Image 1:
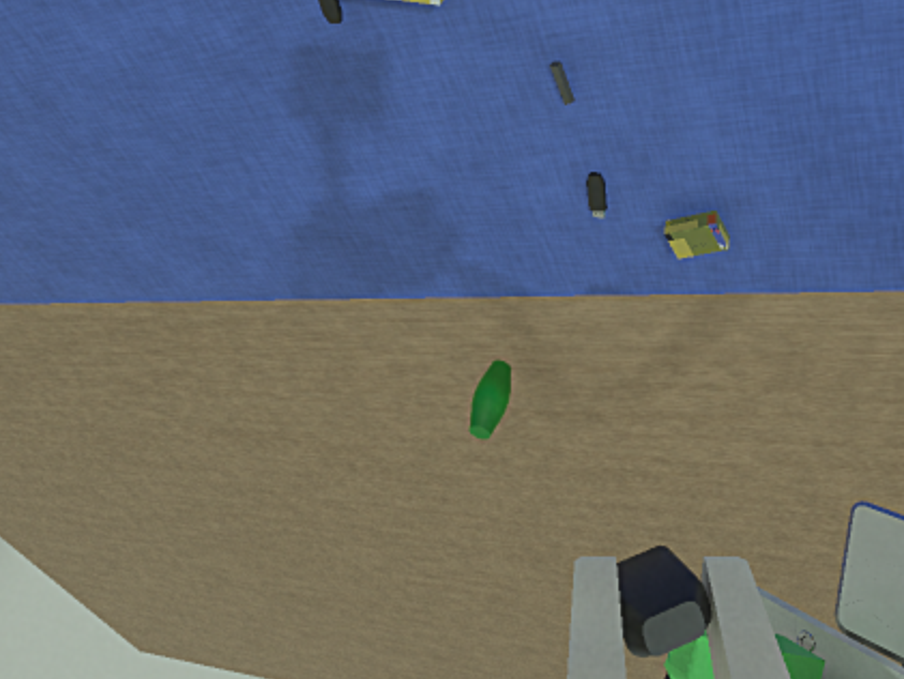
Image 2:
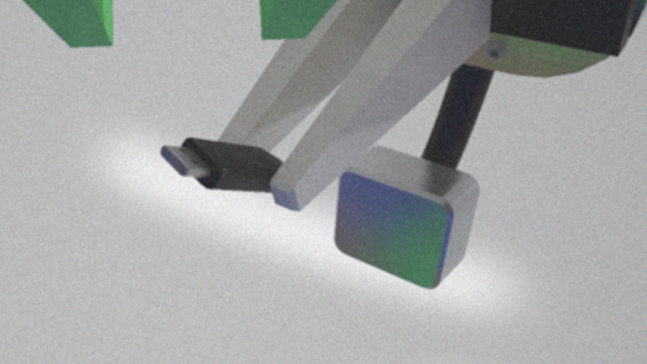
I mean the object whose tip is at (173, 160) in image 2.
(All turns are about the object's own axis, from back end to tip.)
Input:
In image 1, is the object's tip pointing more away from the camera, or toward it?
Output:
Away

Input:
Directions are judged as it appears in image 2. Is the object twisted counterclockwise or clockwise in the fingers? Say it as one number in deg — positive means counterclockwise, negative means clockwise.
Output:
-18.5

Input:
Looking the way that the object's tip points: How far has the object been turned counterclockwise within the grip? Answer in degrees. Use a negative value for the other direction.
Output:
18.5

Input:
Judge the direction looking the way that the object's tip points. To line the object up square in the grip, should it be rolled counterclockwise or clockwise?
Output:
Clockwise

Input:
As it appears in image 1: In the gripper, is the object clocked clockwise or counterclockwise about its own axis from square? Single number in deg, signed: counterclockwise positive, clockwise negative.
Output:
18.5
